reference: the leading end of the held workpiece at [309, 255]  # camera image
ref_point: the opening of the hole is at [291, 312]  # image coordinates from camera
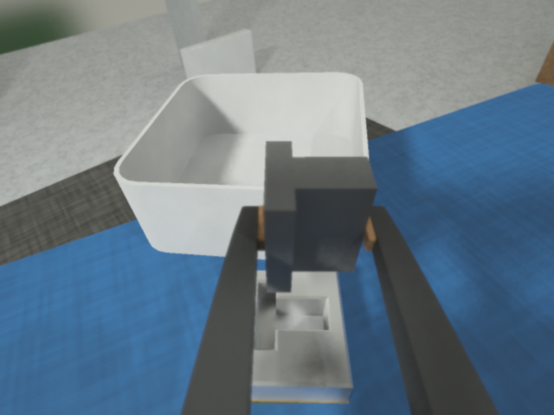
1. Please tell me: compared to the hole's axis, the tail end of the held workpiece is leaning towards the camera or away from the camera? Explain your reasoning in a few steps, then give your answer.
If it were straight, the held workpiece would be seen about 38° from end-on
It's seen about 37° from end-on
Its tail end leans 38 - 37 = 1° towards the camera, so its leading end points away from the camera
Answer: Towards

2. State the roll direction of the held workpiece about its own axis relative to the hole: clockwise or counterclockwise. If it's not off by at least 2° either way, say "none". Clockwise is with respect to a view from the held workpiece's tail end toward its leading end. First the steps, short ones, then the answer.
Across its leading end, its midline runs from [267, 255] to [350, 255]
Matched to the hole, that would run from [267, 255] to [350, 256]
So it's rolled about 1° counterclockwise
Answer: none

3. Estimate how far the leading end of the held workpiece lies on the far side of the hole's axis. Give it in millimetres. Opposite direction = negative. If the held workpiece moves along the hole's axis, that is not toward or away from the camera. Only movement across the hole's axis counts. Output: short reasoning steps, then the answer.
Leading end at [309, 255], hole at [291, 312]
Gap along the axis ≈ 34.8 mm
Pushed straight in, it lands at [303, 303]
Its miss has a component of 10.1 px away from the camera
Scale that way ≈ 2.04 px/mm
Offset = 10.1 / 2.04 = 5.0 mm
Answer: 5.0

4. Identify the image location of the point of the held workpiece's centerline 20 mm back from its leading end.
[313, 219]

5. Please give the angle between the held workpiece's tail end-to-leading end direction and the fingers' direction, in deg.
88°

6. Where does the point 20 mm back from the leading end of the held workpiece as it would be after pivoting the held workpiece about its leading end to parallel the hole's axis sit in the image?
[313, 218]

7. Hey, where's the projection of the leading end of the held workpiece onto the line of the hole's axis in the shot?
[295, 264]

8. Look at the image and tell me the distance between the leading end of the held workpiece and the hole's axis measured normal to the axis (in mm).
6.9 mm
